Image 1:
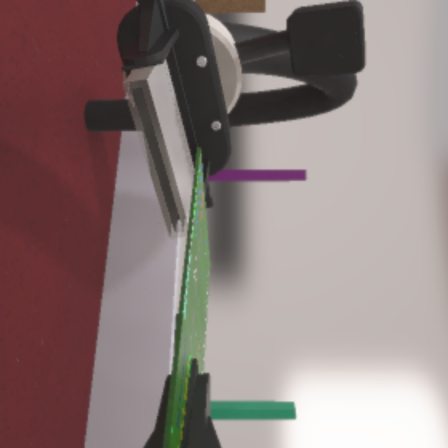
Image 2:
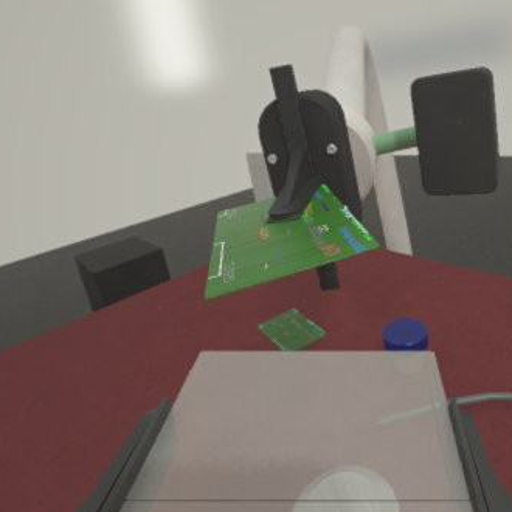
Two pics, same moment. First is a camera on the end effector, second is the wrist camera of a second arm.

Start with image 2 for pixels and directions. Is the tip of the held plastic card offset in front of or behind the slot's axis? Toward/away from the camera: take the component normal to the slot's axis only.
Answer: In front
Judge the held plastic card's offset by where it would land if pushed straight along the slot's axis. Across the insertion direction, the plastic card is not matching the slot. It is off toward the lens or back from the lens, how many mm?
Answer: Toward the lens, 12.7 mm.
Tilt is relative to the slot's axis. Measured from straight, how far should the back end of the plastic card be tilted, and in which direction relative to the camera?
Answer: 9°, toward the camera
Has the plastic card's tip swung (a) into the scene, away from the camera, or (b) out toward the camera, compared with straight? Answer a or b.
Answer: b
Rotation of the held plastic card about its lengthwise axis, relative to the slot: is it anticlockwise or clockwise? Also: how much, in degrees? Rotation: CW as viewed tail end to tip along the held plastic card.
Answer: 10° clockwise
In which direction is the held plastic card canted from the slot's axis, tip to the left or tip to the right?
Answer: Right
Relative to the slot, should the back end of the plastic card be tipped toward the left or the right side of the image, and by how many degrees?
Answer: Toward the right side, 15 degrees
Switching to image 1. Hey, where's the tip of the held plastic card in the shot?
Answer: [204, 212]
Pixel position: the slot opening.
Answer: [159, 166]
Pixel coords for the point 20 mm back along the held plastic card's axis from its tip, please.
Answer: [199, 273]
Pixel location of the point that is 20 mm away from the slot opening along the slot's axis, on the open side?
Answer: [150, 197]
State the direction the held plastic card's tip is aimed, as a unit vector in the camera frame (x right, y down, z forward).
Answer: [-0.03, -0.64, 0.77]
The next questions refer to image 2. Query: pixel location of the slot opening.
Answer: [317, 363]
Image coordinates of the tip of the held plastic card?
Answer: [296, 272]
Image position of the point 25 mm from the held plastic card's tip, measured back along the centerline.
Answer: [287, 242]
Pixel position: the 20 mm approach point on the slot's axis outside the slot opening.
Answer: [323, 315]
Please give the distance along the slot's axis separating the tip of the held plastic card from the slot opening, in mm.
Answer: 21.3
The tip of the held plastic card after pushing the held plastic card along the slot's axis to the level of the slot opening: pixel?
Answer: [284, 318]
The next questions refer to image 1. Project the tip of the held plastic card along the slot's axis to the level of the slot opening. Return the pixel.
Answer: [206, 177]
